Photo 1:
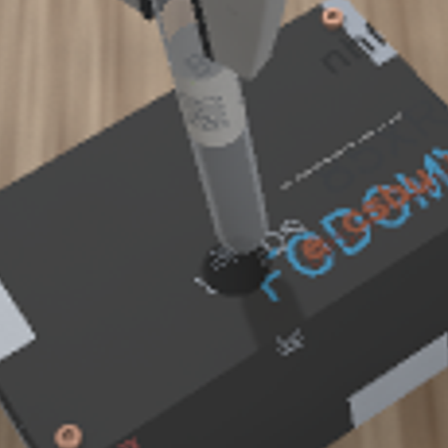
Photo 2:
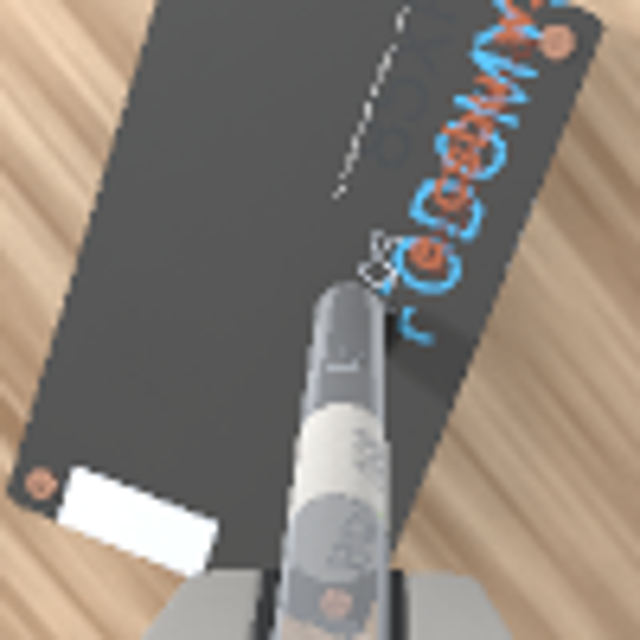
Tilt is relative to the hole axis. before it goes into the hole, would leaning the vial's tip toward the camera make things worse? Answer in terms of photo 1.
no
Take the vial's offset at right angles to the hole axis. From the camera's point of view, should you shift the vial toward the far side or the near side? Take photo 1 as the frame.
The near side
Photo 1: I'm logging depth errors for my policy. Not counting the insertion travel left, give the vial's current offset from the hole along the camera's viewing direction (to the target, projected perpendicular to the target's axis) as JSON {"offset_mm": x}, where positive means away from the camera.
{"offset_mm": 2}
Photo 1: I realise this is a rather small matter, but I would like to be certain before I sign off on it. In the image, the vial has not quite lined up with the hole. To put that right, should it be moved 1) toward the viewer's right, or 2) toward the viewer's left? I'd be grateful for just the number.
2
